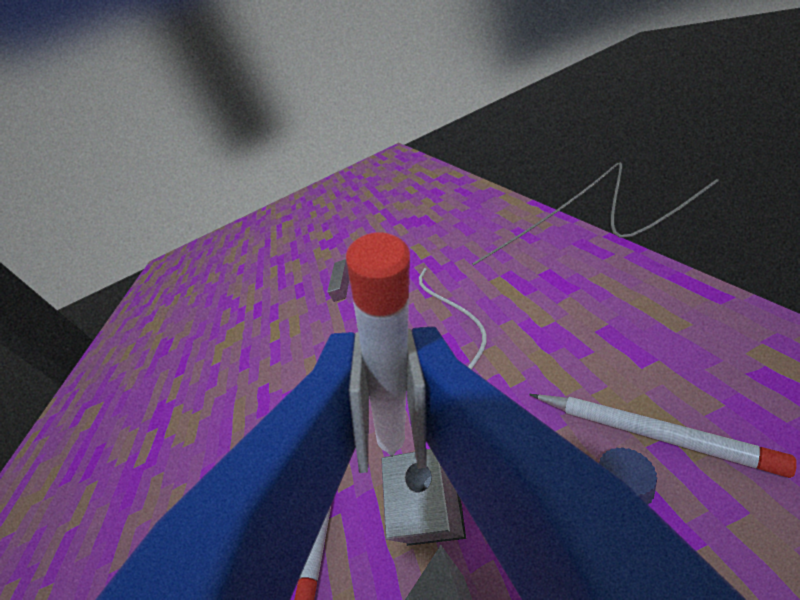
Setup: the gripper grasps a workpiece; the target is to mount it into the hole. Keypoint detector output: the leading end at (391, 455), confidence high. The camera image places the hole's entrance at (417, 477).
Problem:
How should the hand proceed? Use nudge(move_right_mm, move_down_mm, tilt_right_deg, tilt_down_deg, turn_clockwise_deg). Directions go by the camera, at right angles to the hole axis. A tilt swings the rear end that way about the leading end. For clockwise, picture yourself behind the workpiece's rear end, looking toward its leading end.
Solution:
nudge(-0.5, 1.2, -19, 1, 0)

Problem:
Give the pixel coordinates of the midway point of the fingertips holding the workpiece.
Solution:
(385, 364)

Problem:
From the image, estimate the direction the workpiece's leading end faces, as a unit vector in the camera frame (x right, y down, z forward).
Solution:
[0.02, 0.60, 0.80]

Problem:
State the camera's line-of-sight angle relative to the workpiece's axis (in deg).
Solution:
15

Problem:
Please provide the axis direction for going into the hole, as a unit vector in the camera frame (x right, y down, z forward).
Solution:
[0.34, 0.55, 0.76]

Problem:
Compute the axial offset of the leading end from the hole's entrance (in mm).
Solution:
43.5

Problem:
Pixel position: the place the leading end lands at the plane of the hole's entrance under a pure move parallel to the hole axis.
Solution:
(418, 474)
